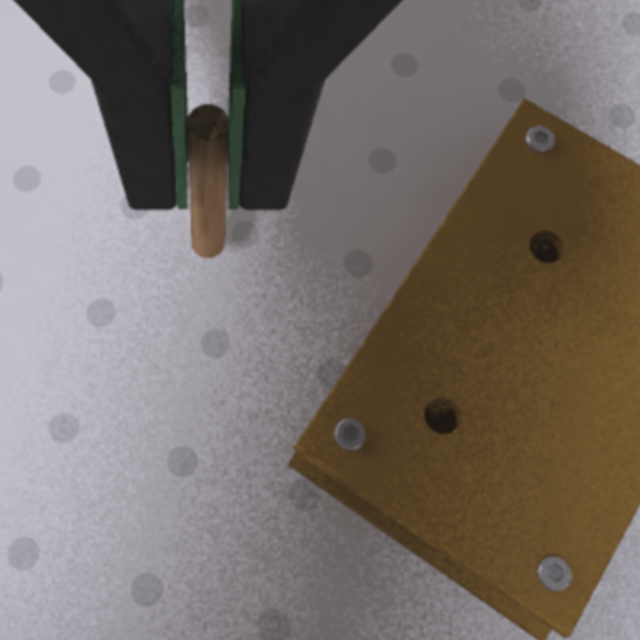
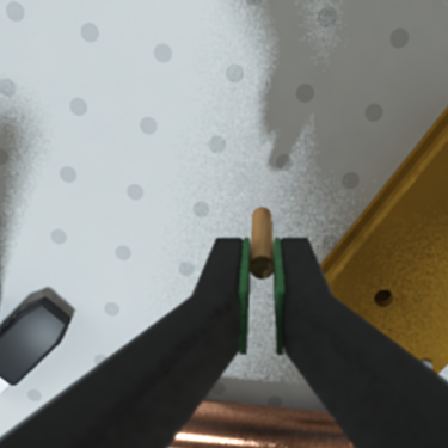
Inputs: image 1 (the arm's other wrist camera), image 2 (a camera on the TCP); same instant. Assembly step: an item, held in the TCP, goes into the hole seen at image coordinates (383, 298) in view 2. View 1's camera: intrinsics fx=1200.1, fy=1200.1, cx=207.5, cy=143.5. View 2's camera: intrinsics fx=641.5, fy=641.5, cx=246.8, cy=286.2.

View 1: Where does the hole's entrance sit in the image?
(442, 415)
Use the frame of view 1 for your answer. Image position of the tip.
(208, 242)
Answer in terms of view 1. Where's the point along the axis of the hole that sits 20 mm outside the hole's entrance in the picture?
(471, 381)
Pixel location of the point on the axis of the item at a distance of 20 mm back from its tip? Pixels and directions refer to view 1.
(208, 182)
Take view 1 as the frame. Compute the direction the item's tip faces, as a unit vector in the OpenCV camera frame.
[0.00, 0.46, 0.89]
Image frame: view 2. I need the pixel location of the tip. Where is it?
(261, 216)
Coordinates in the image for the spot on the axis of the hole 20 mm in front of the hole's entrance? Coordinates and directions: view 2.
(398, 334)
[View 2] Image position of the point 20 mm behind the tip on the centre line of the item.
(261, 241)
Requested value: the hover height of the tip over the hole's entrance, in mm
4
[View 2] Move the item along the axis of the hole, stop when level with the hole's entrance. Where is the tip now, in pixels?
(261, 211)
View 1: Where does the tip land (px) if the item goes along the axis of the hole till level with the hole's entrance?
(208, 251)
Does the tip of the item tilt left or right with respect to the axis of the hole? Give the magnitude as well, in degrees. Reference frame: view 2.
1° left
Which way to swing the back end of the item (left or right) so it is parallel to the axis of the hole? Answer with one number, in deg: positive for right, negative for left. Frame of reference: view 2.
-1
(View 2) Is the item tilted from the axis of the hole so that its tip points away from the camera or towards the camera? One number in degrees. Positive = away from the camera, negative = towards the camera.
3
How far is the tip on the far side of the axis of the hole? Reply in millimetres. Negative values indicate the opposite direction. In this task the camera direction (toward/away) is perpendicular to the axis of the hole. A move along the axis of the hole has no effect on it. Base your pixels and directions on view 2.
-31
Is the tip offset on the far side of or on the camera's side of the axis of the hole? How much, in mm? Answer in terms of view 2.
31 mm to the camera's side
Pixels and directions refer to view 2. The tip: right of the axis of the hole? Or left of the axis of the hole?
left
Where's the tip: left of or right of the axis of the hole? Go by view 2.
left
